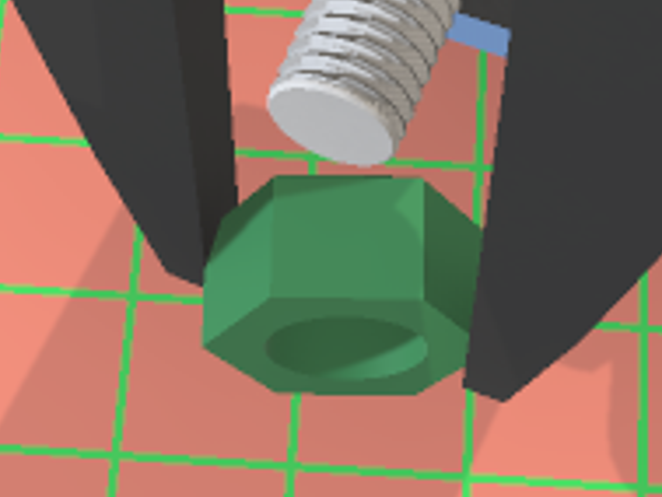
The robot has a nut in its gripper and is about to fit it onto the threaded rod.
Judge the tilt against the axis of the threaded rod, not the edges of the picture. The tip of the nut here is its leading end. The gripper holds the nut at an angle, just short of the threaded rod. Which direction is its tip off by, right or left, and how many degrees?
Left, 20.0 degrees
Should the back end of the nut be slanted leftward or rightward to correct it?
It should be slanted leftward.
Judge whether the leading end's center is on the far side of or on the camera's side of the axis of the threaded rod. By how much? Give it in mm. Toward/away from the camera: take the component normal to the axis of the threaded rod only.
Camera's side, 4.1 mm
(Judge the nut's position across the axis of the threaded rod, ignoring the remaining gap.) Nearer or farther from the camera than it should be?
nearer
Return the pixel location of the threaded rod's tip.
[331, 127]
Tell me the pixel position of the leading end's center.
[347, 229]
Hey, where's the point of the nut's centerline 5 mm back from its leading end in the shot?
[346, 299]
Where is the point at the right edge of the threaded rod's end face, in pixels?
[395, 155]
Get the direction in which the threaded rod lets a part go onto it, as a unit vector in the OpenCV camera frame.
[0.35, -0.85, 0.38]
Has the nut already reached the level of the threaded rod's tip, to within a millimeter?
No
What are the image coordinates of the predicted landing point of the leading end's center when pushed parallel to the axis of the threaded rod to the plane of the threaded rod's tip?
[392, 123]
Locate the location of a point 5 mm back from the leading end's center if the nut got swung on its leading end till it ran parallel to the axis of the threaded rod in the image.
[320, 293]
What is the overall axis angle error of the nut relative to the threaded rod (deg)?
20.1 deg
